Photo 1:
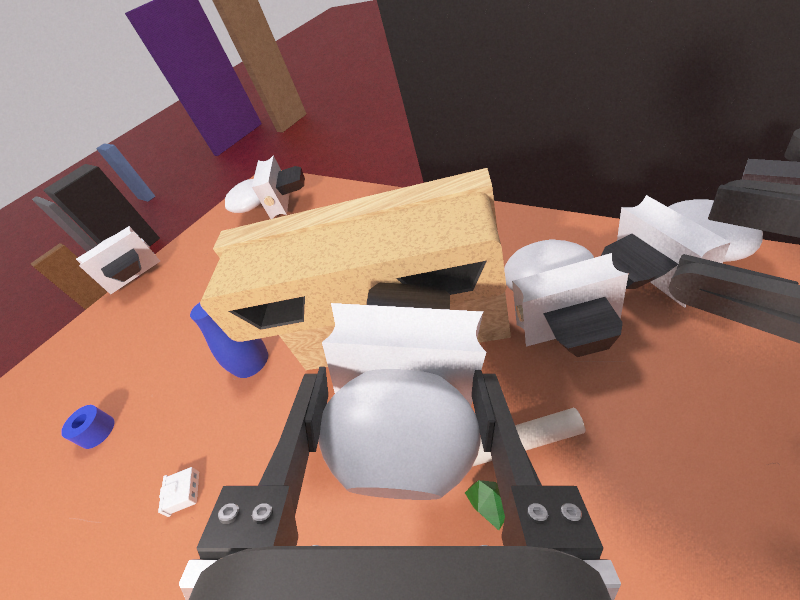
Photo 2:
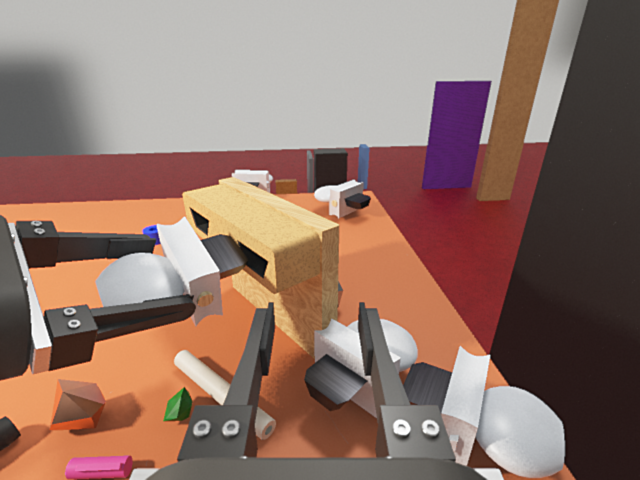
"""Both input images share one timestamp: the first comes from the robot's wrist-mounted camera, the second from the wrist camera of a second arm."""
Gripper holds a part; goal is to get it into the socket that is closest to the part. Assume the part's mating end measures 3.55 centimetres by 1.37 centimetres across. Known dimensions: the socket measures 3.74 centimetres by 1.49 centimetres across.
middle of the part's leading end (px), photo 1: (409, 292)
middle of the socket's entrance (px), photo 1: (444, 282)
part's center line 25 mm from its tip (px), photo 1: (406, 336)
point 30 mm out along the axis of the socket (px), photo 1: (449, 335)
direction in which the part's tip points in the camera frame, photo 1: [0.07, -0.76, 0.64]
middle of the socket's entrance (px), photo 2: (253, 260)
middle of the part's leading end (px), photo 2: (239, 253)
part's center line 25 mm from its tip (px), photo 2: (205, 264)
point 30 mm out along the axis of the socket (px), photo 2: (211, 276)
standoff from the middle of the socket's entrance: 1 mm
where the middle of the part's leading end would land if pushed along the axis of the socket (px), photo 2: (241, 252)
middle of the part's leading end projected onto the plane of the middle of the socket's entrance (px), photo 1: (409, 290)

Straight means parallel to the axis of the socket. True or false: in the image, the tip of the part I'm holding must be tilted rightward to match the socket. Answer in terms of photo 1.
False

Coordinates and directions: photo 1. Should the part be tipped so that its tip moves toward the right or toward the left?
Its tip should move toward the left.

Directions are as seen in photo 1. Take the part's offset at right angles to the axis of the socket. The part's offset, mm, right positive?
-16 mm

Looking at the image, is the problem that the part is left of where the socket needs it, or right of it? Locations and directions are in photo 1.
It's left of it.

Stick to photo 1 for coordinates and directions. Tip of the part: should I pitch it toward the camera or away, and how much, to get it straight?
Away, 3°

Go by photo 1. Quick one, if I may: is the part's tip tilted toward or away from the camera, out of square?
Toward

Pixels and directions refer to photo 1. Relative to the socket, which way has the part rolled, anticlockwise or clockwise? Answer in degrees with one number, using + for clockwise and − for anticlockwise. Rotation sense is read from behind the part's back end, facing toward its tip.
15

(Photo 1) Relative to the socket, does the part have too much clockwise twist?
Yes.

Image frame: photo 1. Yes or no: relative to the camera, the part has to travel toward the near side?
Yes

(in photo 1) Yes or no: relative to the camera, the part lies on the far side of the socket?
Yes

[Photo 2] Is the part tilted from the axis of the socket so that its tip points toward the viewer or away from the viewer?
toward

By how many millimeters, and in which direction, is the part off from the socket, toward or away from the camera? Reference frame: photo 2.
14 mm away from the camera
